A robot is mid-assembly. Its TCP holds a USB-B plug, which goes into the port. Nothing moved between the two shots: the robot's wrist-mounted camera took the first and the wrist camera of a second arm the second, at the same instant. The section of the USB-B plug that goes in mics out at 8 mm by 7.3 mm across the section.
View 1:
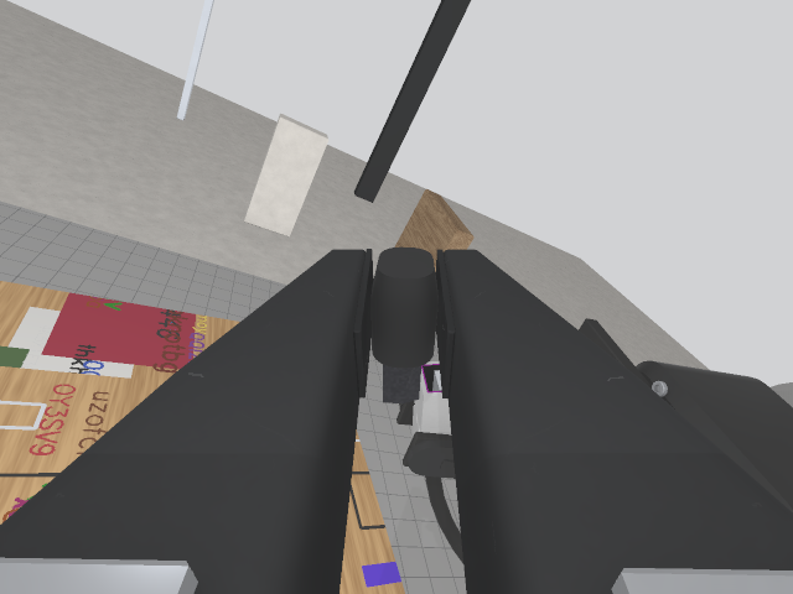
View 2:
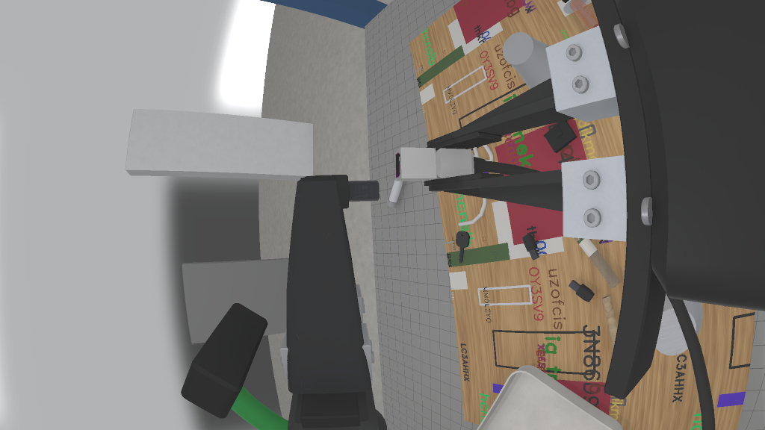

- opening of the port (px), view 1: [441, 377]
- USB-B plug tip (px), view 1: [401, 389]
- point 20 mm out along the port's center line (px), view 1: [449, 308]
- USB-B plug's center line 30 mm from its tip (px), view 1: [406, 264]
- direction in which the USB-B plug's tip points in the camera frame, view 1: [-0.02, 0.83, 0.56]
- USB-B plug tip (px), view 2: [378, 190]
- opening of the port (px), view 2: [398, 164]
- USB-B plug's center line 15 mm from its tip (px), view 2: [340, 191]
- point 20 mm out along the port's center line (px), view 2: [343, 165]
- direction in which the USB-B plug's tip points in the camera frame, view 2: [0.98, -0.03, 0.18]
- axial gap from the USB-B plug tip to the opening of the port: 6.2 mm
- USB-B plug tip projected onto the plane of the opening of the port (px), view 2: [393, 190]
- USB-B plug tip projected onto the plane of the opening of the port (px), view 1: [400, 409]
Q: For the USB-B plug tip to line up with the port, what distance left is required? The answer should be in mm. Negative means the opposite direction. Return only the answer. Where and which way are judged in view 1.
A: -8.7
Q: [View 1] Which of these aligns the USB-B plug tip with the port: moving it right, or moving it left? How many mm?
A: right, 8.7 mm
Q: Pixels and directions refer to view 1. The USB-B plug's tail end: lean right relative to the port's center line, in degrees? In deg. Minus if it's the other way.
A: 0.0
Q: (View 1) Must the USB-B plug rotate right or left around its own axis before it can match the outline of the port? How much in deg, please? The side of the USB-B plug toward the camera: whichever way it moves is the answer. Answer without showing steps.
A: right, 7.6 deg
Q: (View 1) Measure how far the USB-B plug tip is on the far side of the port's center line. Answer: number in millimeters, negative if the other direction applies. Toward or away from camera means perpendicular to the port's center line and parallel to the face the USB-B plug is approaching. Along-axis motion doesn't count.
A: -11.1
